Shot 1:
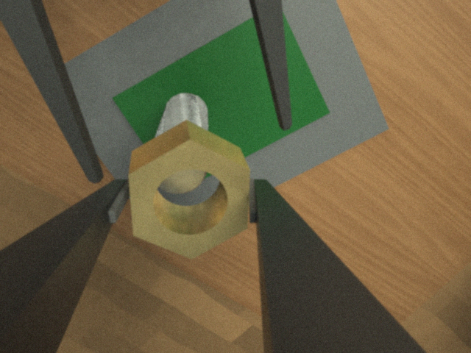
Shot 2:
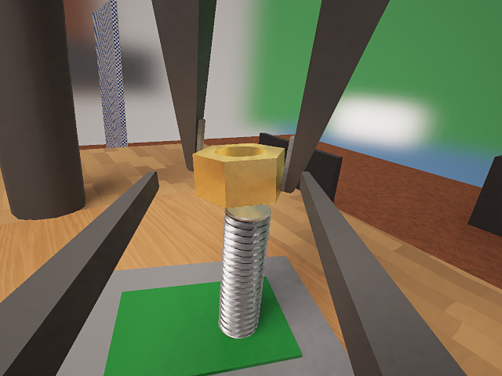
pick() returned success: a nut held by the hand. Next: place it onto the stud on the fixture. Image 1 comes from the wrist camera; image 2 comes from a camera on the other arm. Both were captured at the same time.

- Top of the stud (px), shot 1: (177, 167)
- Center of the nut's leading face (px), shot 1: (187, 177)
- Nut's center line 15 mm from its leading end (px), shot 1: (190, 195)
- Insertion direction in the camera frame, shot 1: [-0.06, -0.40, 0.91]
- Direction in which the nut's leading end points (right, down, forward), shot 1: [-0.16, -0.41, 0.90]
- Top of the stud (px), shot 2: (248, 208)
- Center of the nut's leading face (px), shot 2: (241, 191)
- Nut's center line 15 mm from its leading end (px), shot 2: (240, 162)
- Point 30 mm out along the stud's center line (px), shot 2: (253, 149)
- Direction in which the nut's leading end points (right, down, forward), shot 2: [0.01, 0.95, 0.32]
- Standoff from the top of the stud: 7.9 mm
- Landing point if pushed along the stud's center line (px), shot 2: (240, 206)
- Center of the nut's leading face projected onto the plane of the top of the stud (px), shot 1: (188, 168)
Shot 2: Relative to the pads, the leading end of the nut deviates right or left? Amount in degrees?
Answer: 9° right
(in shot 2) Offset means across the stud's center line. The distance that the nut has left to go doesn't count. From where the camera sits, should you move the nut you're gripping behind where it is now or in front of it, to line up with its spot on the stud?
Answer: In front
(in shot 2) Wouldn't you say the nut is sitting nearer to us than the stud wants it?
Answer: No
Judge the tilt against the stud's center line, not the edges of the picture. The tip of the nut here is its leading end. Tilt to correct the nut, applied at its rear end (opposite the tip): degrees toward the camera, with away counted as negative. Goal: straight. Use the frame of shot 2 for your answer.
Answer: 2°
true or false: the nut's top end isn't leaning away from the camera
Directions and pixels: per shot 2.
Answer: false
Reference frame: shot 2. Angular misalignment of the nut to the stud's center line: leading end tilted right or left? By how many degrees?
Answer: 5° right
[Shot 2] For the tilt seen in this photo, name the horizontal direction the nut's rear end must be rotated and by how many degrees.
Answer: Right, 5°
